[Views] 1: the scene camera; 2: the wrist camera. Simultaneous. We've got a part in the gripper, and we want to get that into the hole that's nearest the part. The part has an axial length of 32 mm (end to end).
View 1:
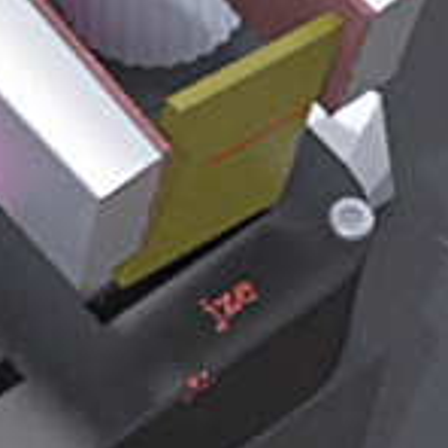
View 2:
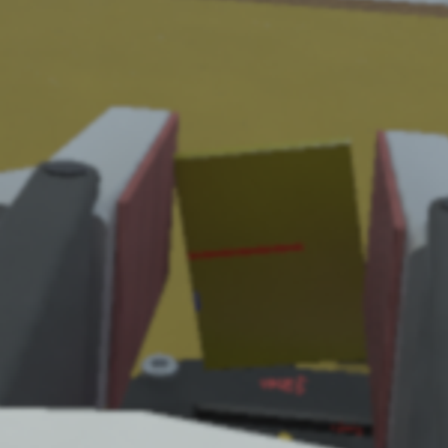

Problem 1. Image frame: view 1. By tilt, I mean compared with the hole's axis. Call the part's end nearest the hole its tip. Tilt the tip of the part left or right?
Right

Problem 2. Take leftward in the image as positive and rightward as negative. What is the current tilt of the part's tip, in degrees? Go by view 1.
7°

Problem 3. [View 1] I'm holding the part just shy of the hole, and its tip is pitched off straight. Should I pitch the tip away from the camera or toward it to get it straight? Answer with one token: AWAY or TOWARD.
AWAY

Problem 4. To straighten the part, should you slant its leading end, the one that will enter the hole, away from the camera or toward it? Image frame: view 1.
away

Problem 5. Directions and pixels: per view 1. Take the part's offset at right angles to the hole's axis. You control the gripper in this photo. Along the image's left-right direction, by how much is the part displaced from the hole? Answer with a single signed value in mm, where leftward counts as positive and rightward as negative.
-1.8 mm

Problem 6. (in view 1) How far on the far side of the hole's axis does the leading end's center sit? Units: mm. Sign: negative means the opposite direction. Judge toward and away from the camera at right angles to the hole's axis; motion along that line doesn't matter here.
-1.8

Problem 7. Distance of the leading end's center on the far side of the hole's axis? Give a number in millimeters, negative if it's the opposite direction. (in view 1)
-1.8
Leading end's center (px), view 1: [196, 237]
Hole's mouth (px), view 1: [178, 254]
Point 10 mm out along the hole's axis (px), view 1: [184, 210]
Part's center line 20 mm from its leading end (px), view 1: [233, 129]
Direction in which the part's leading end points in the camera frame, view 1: [-0.12, 0.65, 0.75]
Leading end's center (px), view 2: [289, 362]
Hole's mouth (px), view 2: [285, 419]
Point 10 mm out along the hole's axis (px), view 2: [289, 355]
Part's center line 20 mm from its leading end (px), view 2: [271, 230]
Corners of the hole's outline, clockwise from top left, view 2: [197, 404], [376, 421], [377, 435], [194, 418]
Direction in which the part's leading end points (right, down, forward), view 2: [0.14, 0.97, 0.22]
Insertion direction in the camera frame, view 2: [-0.03, 0.97, 0.24]
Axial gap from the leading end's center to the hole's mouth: 7.4 mm
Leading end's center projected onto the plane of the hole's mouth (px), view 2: [287, 409]
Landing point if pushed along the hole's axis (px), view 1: [191, 270]
